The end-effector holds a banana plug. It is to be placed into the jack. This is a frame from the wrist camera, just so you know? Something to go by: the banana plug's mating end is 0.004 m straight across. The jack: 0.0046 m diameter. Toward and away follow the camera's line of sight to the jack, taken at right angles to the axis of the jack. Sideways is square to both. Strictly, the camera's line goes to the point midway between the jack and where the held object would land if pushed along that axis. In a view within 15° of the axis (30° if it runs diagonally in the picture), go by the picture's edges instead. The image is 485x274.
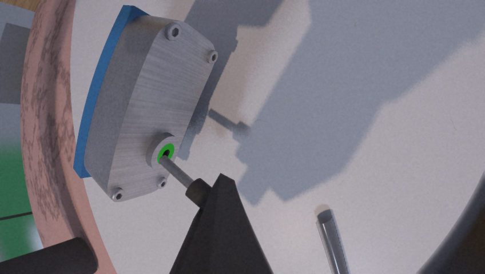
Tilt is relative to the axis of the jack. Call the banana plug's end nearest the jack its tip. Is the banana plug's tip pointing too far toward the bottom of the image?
No

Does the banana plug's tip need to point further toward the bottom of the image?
Yes

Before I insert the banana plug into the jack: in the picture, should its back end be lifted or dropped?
Lifted

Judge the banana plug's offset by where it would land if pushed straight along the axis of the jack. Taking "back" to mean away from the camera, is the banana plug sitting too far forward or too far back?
too far forward
